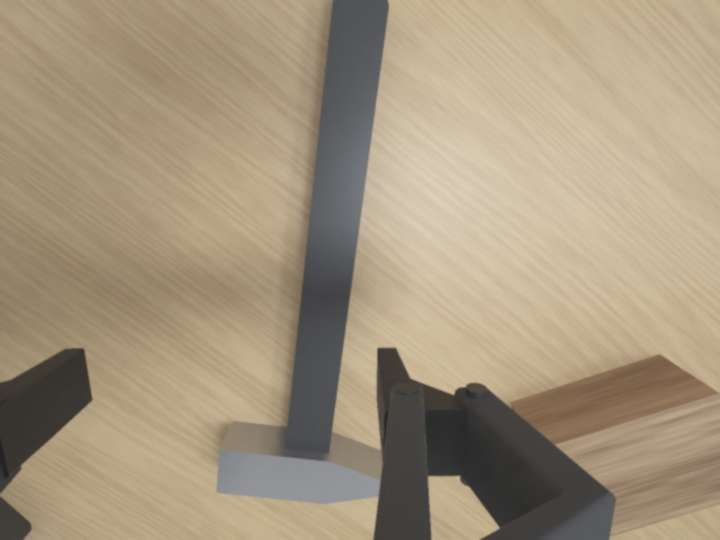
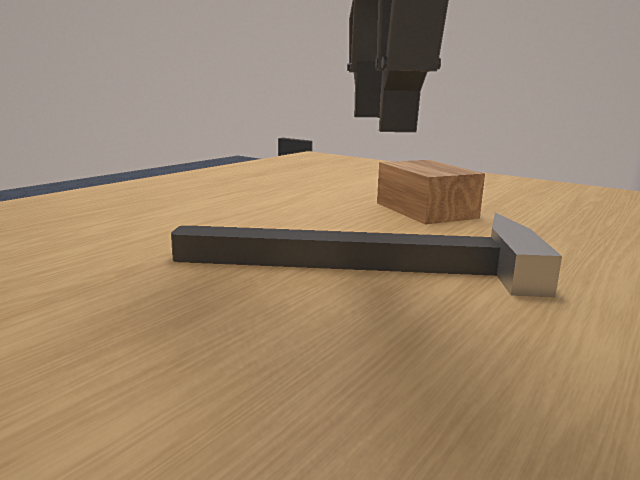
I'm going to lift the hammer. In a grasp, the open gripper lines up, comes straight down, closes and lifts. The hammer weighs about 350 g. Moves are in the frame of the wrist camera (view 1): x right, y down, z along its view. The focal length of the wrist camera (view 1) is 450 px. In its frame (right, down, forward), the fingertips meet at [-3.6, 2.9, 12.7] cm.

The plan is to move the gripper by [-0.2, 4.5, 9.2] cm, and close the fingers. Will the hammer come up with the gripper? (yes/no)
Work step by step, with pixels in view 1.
Open fingertips: [199, 424] and [366, 423]
Their height above the table: 0.9 cm
Way in: clear.
The fingers overlap it by 1.4 cm from their tips.
Width at the pads: 5.2 cm
Once gripped, the pads press on it about 5° from head-on.
Weight: about 350 g
Center of mass: [303, 439], 1.0 cm horizontally from the middle of where it's gripped
The pads can hold that.
Answer: yes

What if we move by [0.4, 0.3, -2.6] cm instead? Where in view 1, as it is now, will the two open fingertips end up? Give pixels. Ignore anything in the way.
[33, 416] and [396, 415]

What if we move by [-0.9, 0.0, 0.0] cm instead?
[57, 375] and [345, 374]

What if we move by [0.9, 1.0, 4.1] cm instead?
[179, 376] and [397, 375]
